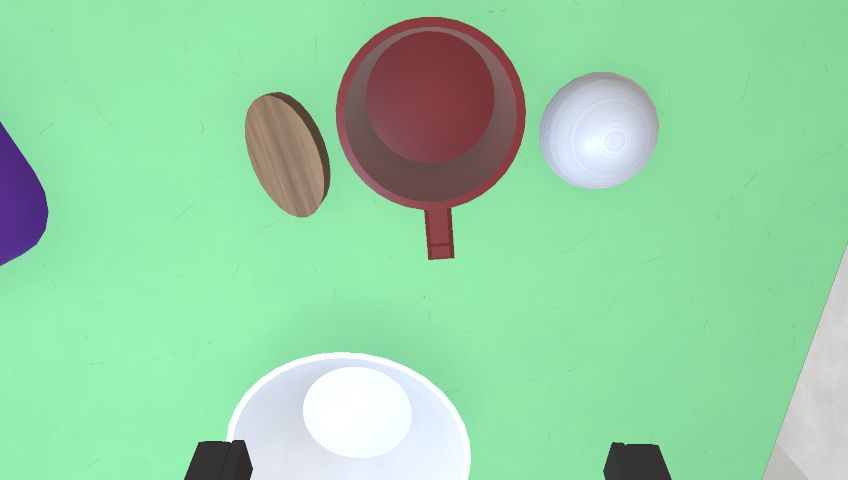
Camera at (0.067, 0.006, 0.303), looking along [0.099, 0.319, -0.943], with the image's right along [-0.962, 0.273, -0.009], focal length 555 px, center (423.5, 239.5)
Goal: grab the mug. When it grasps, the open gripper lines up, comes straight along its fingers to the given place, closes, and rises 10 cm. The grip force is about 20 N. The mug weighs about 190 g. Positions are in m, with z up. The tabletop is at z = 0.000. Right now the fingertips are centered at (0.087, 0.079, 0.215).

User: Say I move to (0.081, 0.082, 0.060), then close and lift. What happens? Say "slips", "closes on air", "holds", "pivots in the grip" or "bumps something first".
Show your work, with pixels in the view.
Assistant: Open fingertips: (366, 221) and (519, 221)
Their height above the table: 0.060 m
Way in: clear.
The fingers overlap it by 0.011 m from their tips.
Width at the pads: 0.012 m
Once gripped, the pads press on it head-on.
Weight: about 190 g
Center of mass: (431, 119)
The pads can hold that.
Answer: holds
